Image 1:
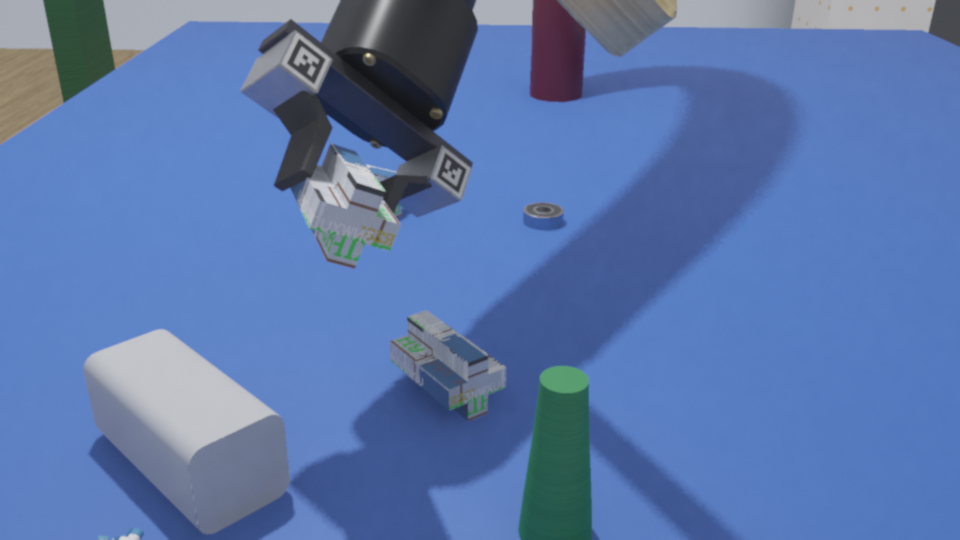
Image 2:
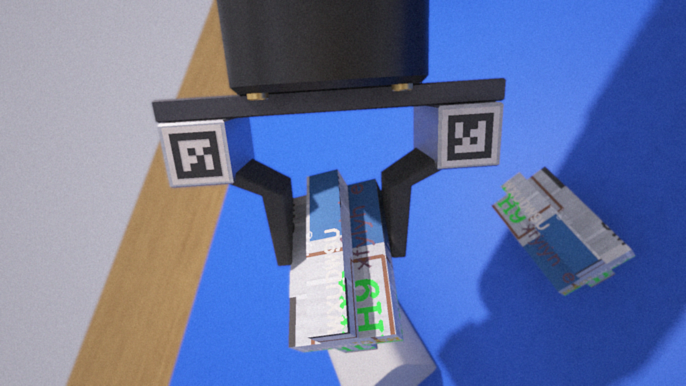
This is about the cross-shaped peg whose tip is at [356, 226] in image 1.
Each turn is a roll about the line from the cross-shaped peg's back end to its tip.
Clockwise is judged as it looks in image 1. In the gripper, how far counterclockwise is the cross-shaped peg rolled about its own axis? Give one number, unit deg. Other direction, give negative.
17
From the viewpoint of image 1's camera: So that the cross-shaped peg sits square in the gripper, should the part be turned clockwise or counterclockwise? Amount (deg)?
17° clockwise
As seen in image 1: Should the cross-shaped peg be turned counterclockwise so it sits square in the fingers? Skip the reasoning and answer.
No
